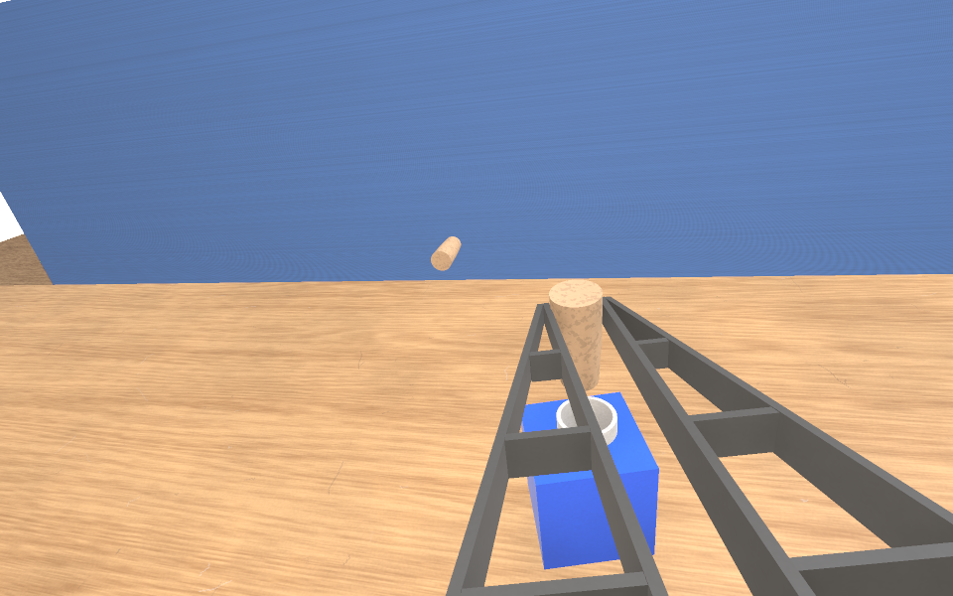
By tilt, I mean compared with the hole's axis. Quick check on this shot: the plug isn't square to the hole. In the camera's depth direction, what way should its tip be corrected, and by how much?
Toward the camera, 4°

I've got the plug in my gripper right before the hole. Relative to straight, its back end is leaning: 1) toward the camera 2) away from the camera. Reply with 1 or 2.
1

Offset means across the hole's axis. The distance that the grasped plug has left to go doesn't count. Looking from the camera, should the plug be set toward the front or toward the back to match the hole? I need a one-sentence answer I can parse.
It should be set toward the front.

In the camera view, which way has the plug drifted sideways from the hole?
To the left
